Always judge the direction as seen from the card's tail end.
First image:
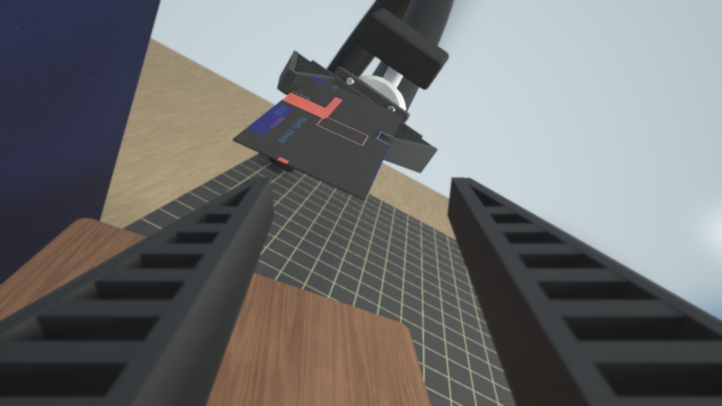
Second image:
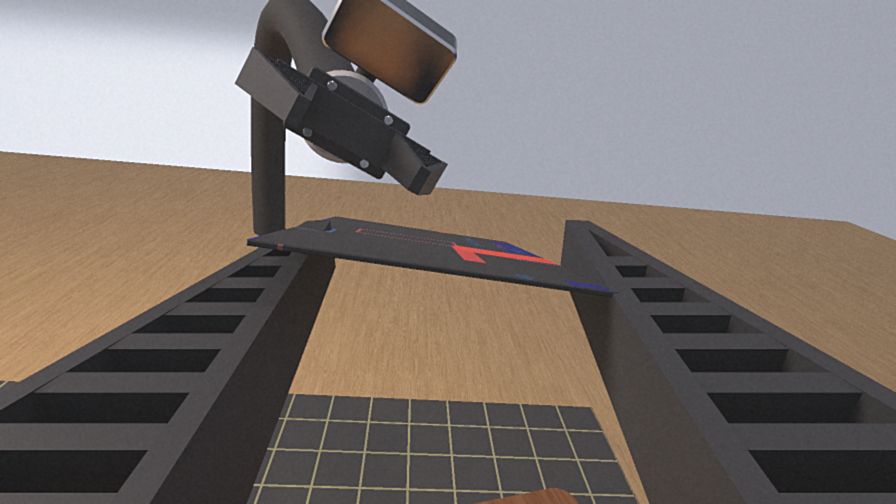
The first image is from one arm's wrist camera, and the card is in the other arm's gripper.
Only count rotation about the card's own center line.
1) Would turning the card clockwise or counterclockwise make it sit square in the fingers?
counterclockwise
